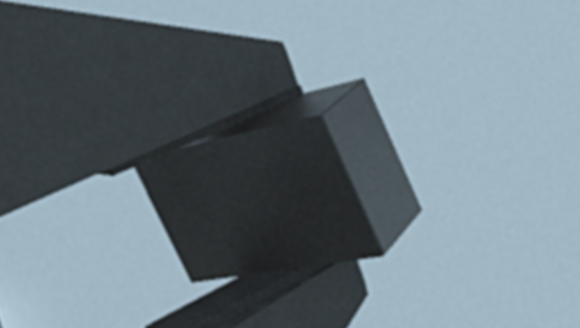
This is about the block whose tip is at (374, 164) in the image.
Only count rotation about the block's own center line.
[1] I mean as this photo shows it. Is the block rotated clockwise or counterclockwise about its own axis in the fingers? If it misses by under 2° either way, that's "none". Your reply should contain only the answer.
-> counterclockwise

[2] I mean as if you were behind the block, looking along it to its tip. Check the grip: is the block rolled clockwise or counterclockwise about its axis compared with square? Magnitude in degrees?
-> 7° clockwise

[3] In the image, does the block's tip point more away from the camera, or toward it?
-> toward
